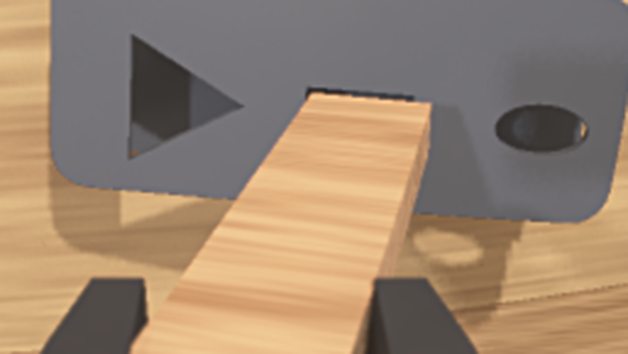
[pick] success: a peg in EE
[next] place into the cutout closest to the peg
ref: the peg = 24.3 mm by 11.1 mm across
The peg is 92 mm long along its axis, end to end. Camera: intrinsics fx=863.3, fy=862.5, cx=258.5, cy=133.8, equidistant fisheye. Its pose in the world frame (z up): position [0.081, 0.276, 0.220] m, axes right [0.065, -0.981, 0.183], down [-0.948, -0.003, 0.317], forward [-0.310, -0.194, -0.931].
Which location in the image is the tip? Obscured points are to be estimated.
(370, 124)
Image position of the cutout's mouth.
(358, 115)
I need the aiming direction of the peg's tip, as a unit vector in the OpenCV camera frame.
[0.28, -0.37, 0.89]
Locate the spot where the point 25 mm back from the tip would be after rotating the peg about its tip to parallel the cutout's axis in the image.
(379, 166)
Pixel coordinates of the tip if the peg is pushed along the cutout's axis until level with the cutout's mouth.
(362, 94)
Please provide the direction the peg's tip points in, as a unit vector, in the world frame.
[0.09, -0.45, -0.89]
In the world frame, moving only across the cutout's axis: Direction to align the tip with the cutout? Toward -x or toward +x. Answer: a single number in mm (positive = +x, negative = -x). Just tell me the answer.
-5.2
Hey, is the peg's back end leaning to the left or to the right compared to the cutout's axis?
left
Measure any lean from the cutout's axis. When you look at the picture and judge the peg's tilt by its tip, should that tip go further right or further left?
The tip should go further left.
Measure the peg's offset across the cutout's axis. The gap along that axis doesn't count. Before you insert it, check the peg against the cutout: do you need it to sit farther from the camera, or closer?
Farther
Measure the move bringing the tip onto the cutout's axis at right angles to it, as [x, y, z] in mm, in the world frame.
[-5.2, 0.5, -0.1]
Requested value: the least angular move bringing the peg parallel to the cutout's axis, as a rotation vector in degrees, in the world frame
[13, 5, -1]
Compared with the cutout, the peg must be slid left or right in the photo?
Left
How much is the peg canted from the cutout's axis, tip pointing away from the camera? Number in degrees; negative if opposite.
-1
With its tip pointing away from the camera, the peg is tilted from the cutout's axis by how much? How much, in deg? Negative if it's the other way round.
-1
